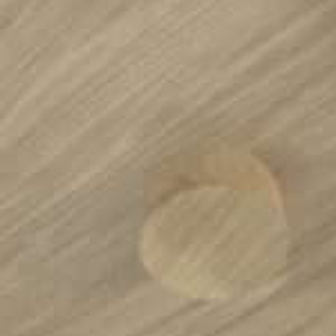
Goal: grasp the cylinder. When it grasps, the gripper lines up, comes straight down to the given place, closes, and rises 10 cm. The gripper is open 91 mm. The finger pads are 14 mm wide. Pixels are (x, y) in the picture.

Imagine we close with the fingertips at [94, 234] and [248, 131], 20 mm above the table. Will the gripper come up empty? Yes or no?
Yes
